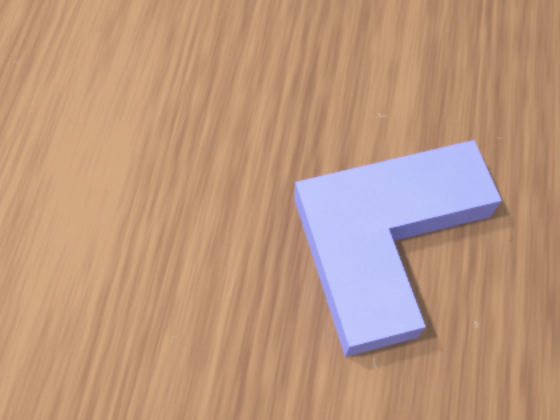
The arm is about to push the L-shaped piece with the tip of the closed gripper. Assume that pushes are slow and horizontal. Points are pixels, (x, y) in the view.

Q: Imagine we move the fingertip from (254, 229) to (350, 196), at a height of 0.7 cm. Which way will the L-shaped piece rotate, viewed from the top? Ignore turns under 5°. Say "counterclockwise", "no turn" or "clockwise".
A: clockwise

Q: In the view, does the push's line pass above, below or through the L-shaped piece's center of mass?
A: Above it

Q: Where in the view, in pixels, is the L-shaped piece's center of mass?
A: (385, 231)
